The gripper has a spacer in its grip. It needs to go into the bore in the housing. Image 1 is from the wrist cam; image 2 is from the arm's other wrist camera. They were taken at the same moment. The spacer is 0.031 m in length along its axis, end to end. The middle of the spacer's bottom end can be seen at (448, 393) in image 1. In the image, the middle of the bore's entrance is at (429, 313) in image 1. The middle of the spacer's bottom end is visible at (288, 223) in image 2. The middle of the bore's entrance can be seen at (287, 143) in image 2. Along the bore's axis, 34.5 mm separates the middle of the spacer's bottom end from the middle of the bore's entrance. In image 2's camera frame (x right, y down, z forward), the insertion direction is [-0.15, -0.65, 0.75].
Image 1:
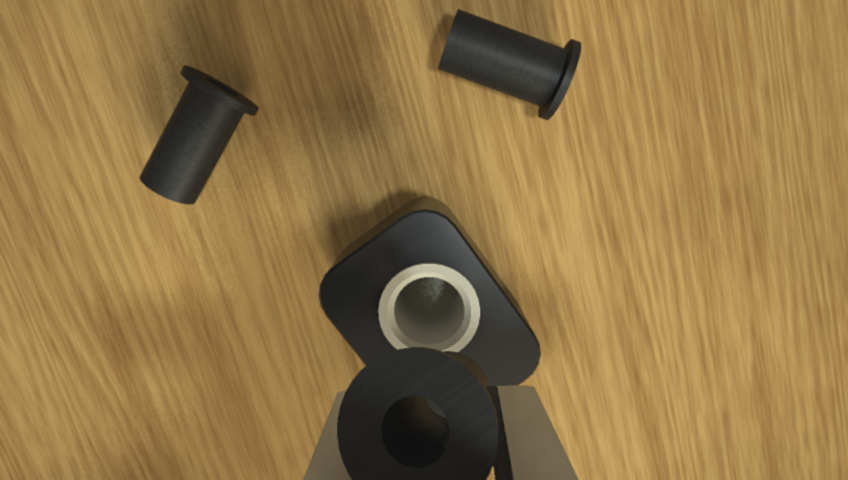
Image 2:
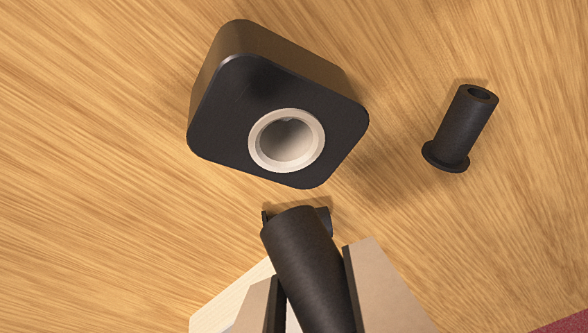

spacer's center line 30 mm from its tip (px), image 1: (417, 429)
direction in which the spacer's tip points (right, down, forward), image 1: [0.19, 0.13, 0.97]
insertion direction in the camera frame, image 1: [0.02, -0.20, 0.98]
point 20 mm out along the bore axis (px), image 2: (297, 186)
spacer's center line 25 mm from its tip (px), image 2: (337, 321)
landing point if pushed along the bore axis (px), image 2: (272, 140)
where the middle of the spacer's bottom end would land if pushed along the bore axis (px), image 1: (443, 326)

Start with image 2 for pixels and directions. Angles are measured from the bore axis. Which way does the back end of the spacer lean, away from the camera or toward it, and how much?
Away from the camera, 16 degrees.

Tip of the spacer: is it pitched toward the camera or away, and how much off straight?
Toward, 16°

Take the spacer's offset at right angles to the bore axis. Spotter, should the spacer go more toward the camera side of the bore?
No

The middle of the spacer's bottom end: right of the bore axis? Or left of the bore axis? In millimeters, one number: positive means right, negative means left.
-4.3

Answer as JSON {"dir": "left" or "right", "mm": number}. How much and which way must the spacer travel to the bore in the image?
{"dir": "right", "mm": 4.3}

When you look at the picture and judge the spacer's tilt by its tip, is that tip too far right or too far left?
The tip is too far left.

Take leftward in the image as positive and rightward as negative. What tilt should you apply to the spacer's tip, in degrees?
-15°
